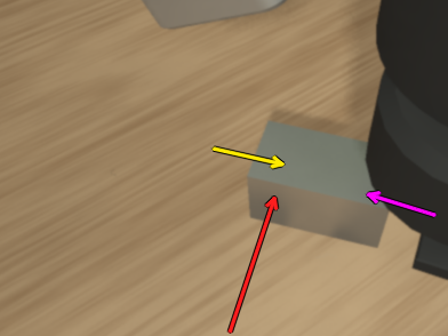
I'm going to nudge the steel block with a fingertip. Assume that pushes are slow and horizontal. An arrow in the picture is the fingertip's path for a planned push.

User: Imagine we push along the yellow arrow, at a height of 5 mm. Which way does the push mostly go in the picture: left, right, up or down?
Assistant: right

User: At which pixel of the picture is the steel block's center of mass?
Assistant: (323, 184)

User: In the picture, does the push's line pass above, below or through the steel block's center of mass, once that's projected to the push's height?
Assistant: Above it

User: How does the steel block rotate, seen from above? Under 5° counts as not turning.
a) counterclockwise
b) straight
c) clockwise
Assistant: c
